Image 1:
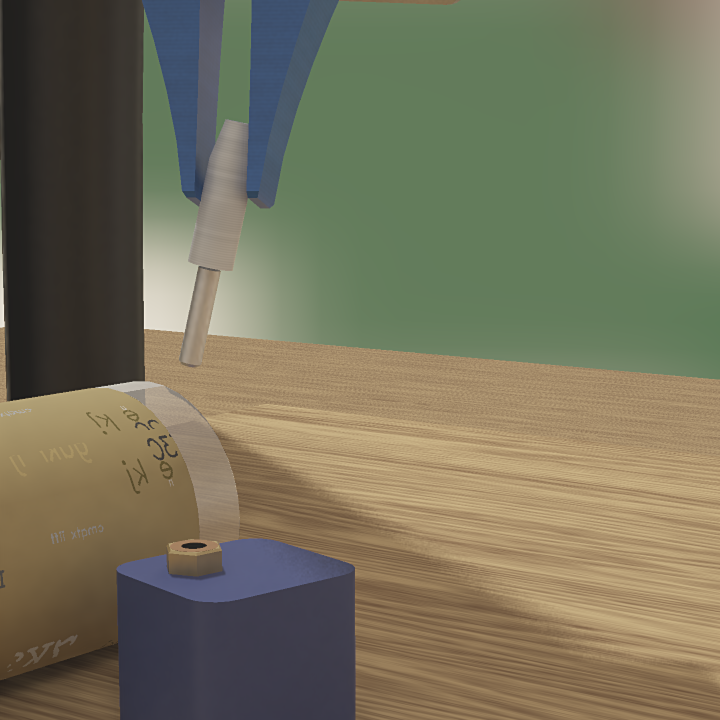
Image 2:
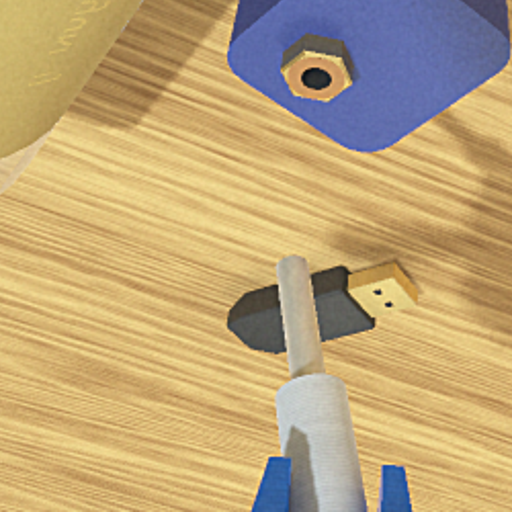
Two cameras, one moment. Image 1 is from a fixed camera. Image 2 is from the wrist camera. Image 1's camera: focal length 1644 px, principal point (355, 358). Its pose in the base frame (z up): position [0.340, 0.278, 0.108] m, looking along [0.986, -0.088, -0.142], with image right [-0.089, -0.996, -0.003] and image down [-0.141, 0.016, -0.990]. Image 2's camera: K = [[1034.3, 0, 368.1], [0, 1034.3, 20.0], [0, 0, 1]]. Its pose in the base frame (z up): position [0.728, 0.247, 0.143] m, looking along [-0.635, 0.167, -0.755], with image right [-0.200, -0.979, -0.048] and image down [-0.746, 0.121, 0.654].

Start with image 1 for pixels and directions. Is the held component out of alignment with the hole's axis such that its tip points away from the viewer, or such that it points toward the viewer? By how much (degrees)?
2° away
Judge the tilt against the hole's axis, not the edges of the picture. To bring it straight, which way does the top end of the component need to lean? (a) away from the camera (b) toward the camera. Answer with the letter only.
a
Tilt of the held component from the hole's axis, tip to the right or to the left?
left
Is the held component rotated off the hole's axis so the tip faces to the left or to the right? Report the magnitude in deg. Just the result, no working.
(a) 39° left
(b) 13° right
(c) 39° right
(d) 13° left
d
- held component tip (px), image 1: (189, 365)
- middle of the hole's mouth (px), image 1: (194, 545)
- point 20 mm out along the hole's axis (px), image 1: (192, 435)
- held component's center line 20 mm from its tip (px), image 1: (212, 254)
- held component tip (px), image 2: (291, 261)
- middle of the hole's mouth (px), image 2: (316, 78)
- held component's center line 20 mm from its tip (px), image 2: (313, 410)
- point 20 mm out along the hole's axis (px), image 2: (303, 183)
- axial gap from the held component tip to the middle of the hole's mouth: 32 mm
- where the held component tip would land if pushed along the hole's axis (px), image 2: (314, 78)
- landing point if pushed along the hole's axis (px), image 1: (192, 545)
